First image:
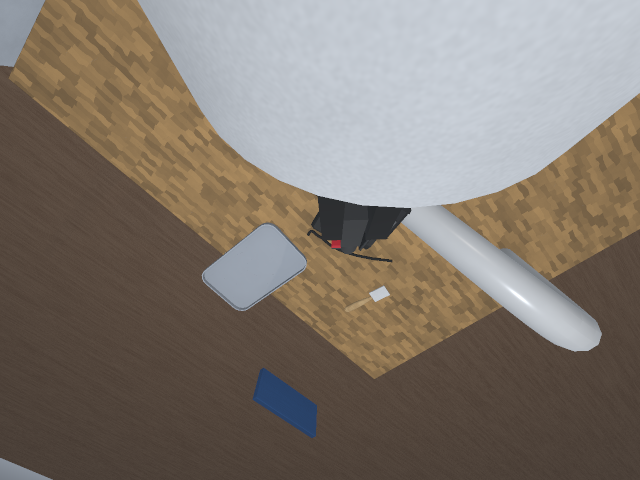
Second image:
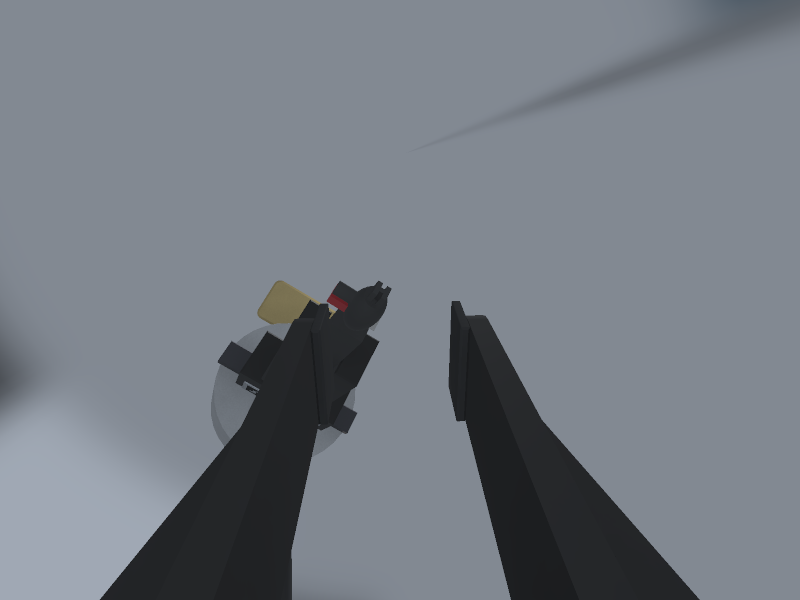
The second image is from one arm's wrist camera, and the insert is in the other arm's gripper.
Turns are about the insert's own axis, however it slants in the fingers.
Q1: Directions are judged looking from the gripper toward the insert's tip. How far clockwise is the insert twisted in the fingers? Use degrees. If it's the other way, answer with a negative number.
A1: 0

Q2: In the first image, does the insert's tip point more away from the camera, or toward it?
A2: Away

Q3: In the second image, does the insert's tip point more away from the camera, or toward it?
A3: Toward
